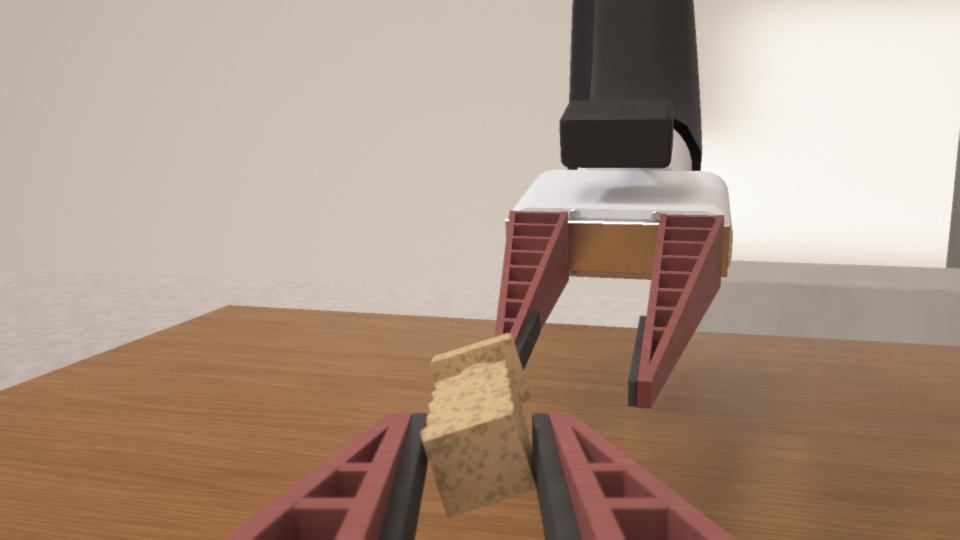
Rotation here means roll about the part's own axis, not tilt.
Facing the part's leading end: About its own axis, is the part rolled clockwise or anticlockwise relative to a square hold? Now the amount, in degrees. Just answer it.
Clockwise, 18°

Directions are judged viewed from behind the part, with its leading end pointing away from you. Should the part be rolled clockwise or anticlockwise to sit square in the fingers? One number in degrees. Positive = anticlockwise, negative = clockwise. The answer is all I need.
-18
